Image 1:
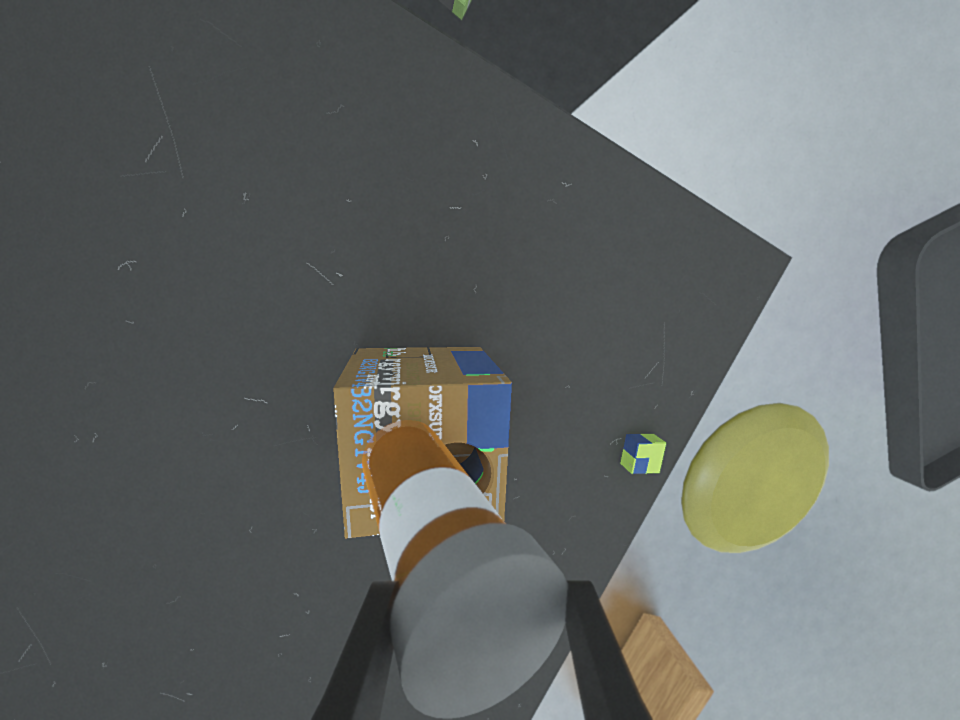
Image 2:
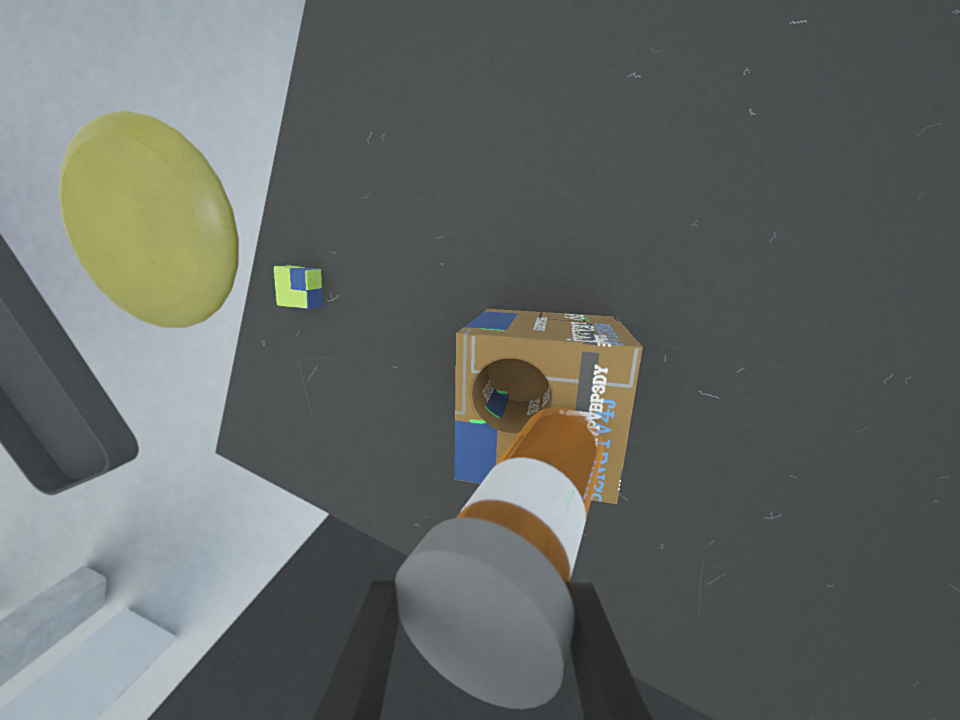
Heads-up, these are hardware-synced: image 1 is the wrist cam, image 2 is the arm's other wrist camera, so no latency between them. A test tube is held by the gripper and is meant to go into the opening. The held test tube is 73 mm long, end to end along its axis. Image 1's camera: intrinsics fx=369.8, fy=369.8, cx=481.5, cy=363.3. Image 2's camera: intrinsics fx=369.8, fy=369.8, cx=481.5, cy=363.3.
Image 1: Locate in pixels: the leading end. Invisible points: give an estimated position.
(402, 456)
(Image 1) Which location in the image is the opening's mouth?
(454, 478)
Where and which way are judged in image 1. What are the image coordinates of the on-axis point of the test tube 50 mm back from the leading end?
(450, 550)
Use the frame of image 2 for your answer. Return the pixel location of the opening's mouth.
(510, 397)
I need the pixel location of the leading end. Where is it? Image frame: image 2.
(562, 443)
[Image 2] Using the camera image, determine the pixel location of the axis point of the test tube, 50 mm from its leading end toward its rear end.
(514, 541)
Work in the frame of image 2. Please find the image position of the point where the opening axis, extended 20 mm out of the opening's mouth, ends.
(502, 421)
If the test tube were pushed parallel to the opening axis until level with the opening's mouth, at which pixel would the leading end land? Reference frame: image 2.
(562, 437)
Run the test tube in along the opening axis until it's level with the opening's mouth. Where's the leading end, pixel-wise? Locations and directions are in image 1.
(402, 450)
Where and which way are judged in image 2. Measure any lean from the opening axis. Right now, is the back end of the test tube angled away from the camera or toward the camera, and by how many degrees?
Away from the camera, 2 degrees
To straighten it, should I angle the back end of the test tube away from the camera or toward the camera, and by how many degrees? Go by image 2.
Toward the camera, 2 degrees
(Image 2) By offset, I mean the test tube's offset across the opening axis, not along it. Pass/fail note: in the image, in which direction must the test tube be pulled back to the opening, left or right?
Left
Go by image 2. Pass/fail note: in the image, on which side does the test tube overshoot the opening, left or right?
Right
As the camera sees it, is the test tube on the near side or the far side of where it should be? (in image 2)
the far side
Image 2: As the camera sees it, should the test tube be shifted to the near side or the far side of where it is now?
the near side
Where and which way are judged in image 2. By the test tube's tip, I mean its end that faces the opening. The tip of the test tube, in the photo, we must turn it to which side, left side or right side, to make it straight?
left
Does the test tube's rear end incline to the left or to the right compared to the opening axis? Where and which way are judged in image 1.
right
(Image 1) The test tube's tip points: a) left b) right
a
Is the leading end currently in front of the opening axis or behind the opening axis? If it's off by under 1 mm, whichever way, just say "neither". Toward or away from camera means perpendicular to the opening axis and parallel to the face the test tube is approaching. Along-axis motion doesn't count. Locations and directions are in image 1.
in front
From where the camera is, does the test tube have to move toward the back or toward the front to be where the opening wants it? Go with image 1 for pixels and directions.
back
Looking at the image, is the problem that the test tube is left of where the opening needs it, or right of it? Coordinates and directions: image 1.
It's left of it.
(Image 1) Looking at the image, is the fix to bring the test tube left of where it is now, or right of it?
The fix is to bring it right.
